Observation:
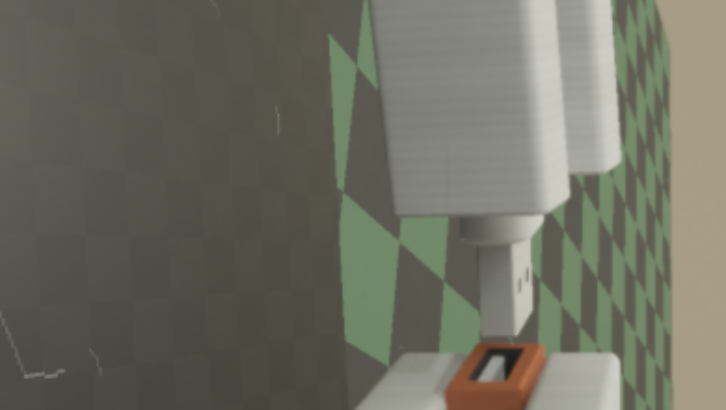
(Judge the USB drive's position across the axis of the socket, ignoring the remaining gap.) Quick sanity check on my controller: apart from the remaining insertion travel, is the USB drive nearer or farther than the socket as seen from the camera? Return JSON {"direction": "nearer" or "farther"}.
{"direction": "farther"}
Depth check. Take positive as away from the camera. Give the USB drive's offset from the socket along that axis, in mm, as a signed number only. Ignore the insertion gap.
+3.9
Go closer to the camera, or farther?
Closer.
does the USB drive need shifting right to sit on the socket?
no
